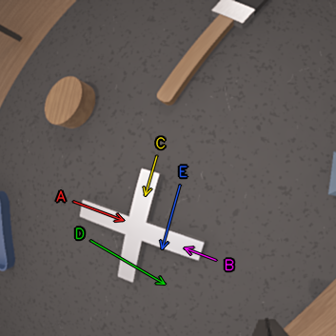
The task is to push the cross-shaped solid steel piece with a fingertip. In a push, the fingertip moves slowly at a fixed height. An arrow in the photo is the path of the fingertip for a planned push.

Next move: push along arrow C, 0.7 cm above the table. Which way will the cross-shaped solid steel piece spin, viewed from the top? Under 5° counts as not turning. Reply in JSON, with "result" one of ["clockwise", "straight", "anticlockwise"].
{"result": "straight"}

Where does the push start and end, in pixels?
From (156, 156) to (145, 195)
